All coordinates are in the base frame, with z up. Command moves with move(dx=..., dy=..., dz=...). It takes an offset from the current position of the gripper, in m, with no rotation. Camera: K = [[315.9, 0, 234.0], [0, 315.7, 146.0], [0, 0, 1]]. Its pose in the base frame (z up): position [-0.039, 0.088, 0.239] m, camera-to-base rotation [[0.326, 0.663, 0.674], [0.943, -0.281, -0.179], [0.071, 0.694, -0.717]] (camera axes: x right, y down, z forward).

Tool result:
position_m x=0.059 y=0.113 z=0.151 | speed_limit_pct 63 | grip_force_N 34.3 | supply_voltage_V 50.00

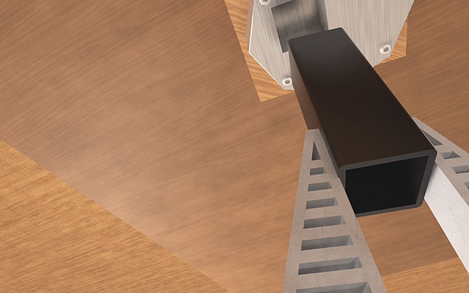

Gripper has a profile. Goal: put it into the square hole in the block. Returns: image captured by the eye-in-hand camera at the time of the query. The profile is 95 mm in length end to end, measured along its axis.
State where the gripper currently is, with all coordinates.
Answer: x=0.059 y=0.113 z=0.151
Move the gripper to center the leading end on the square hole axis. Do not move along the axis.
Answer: move(dx=-0.008, dy=0.000, dz=0.000)
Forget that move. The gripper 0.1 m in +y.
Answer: move(dx=0.000, dy=0.100, dz=0.000)
